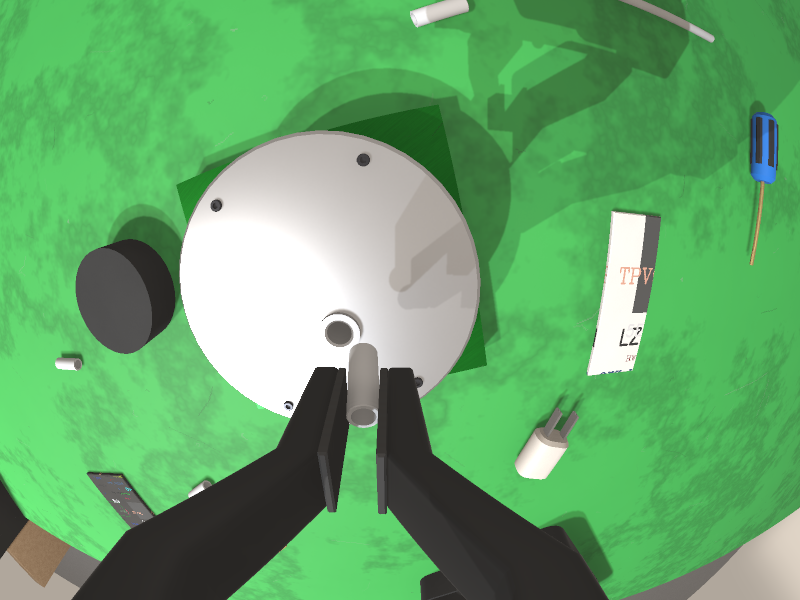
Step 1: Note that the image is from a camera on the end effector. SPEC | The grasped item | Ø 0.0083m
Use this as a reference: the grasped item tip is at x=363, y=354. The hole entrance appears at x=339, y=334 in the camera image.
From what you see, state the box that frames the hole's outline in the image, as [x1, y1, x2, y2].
[326, 322, 351, 345]
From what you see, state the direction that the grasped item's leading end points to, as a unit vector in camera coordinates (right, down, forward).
[-0.06, -0.50, 0.86]
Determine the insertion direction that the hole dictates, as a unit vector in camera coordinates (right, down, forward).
[0.00, -0.34, 0.94]
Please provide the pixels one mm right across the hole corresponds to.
2.9
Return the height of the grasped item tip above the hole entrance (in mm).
19.7 mm
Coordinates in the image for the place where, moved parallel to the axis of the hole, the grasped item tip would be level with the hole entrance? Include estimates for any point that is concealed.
x=367, y=327
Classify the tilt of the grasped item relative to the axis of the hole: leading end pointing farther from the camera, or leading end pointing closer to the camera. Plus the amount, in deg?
closer, 9°
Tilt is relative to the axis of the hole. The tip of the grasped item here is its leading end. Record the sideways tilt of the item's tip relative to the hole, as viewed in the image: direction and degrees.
Left, 6°
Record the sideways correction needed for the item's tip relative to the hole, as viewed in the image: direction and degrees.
Right, 6°
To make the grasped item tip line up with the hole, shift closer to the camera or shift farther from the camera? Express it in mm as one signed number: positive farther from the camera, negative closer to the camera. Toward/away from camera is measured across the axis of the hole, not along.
+4.8
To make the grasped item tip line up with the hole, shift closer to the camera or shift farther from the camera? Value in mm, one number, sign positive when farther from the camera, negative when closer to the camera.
+4.8
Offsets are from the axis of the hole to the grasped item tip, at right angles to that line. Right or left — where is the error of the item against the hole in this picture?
Right
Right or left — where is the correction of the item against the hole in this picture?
Left
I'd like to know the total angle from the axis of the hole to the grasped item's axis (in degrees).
11°
